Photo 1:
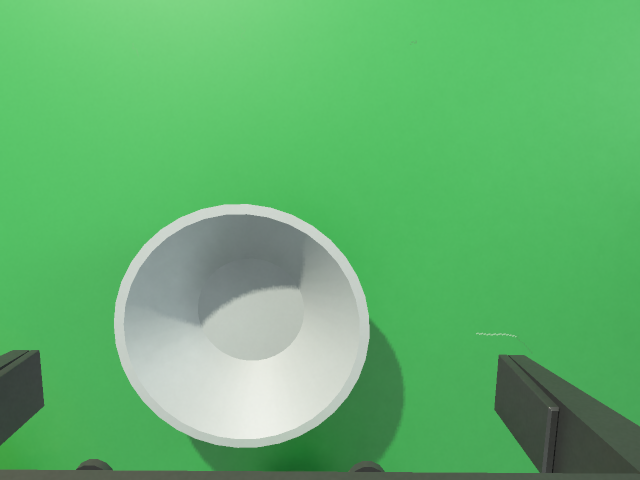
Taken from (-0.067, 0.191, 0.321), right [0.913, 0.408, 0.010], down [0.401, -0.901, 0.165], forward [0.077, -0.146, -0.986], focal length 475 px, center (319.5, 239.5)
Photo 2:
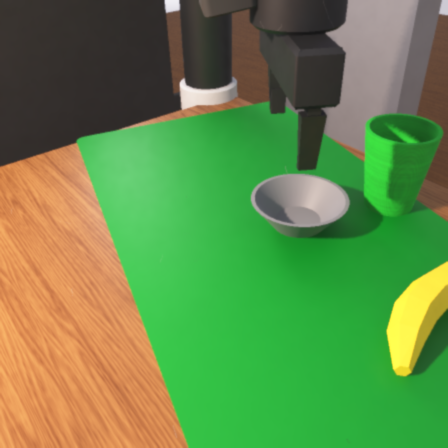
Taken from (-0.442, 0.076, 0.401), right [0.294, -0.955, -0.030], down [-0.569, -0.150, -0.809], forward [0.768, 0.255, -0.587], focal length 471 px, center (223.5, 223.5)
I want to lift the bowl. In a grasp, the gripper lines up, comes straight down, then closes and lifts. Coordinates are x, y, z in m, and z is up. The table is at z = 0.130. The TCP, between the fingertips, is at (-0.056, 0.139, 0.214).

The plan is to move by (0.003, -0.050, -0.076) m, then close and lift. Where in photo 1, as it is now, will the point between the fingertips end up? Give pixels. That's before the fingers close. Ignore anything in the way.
(247, 403)

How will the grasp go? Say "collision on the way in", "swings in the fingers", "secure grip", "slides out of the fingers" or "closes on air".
slides out of the fingers

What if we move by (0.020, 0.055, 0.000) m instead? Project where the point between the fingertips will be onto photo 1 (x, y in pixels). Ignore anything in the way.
(447, 208)

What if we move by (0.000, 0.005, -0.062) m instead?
(291, 290)

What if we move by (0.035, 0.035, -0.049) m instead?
(419, 263)

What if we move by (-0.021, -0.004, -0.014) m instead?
(198, 338)

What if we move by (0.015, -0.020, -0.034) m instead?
(298, 401)

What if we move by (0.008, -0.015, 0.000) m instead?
(276, 444)
